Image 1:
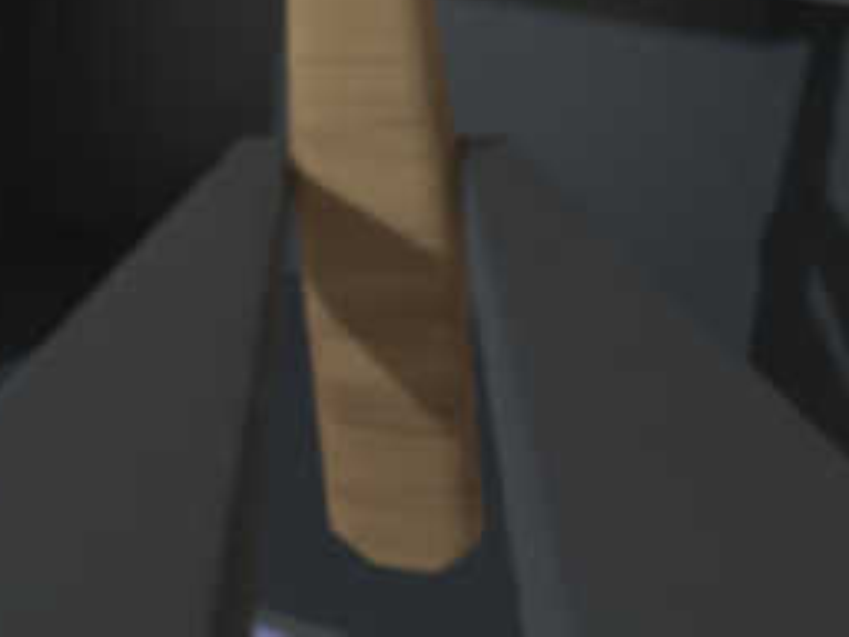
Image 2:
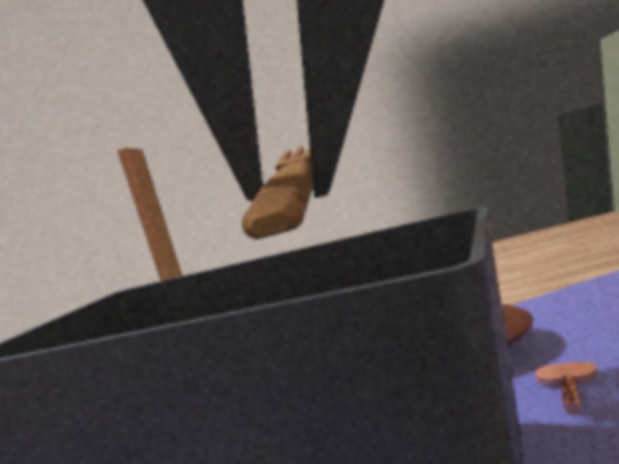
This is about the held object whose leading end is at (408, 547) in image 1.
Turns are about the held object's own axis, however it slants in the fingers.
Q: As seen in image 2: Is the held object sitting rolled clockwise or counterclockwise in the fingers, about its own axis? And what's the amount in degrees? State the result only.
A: Counterclockwise, 11°
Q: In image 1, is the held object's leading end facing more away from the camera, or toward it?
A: Away
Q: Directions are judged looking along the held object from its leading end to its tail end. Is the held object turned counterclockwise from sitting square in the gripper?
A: Yes
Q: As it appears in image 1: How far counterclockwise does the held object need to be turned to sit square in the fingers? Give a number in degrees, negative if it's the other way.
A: +11
